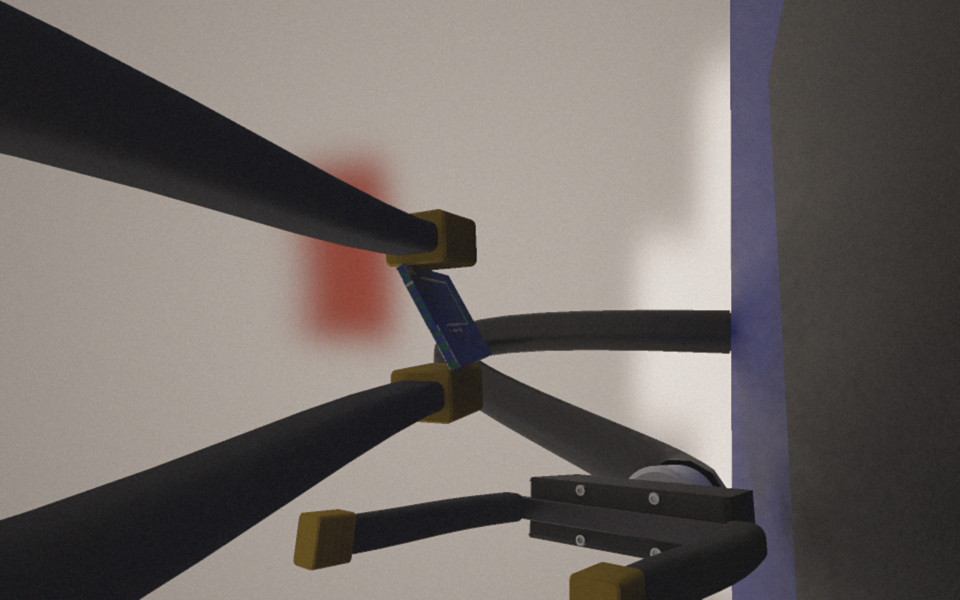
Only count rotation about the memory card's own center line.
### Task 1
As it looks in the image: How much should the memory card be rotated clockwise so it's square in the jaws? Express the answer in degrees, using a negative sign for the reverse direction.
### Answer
27.3

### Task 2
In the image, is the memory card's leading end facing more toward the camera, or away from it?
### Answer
away
